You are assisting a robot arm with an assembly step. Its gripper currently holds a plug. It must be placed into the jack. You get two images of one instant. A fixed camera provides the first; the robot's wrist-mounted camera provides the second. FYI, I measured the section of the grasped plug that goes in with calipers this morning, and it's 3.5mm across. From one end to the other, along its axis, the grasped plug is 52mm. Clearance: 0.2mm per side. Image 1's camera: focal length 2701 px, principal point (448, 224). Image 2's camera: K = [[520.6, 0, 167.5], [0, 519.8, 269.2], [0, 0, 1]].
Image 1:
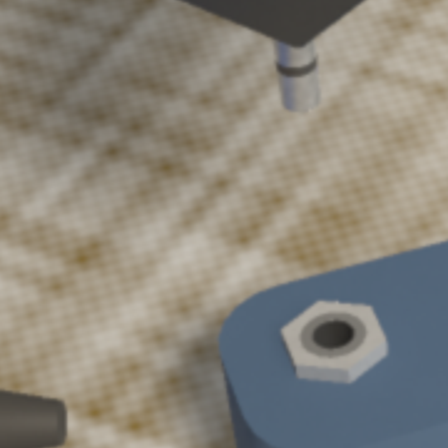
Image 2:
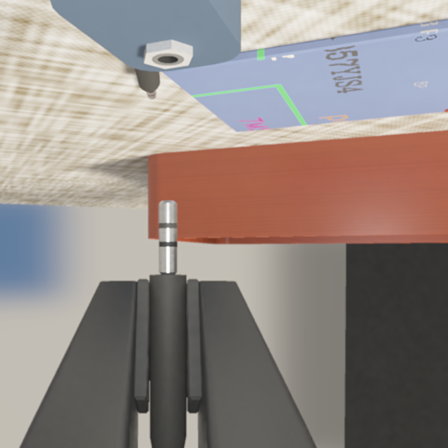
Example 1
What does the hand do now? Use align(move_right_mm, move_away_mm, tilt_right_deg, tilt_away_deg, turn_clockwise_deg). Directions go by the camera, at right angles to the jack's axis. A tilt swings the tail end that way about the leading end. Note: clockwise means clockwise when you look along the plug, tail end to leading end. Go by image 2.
align(0.0, 0.0, 0, 0, 0)
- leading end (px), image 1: (302, 104)
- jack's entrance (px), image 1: (333, 334)
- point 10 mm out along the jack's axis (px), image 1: (322, 252)
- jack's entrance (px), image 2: (167, 59)
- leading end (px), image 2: (168, 201)
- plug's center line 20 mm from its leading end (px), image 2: (168, 306)
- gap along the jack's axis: 27 mm
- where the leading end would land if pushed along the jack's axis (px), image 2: (168, 59)
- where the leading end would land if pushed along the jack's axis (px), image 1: (333, 334)
